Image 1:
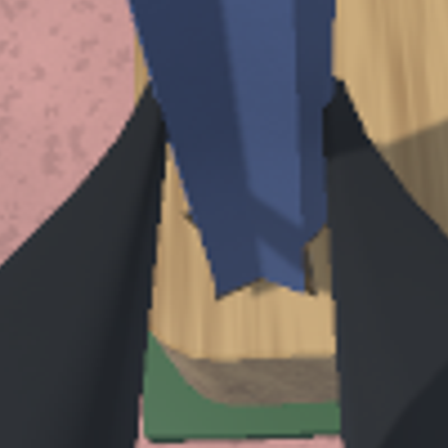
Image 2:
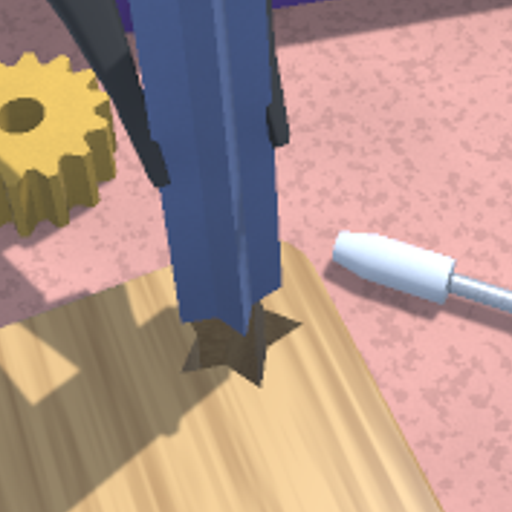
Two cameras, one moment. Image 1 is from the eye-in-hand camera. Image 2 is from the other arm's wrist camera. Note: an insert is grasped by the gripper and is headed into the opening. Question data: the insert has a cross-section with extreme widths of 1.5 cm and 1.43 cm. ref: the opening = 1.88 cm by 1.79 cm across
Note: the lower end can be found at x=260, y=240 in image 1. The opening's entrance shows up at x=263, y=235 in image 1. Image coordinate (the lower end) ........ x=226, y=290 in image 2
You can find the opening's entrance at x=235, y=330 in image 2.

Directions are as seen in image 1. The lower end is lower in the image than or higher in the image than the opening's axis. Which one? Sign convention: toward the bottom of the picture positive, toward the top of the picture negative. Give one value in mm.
+2

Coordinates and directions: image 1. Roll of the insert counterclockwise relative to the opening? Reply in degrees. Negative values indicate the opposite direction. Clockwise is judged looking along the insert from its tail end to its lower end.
-2
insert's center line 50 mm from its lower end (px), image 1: x=237, y=79
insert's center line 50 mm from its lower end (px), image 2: x=198, y=42
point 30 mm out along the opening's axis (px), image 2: x=224, y=200
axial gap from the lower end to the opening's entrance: 7 mm
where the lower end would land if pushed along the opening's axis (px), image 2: x=228, y=317
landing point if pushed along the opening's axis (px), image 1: x=263, y=254
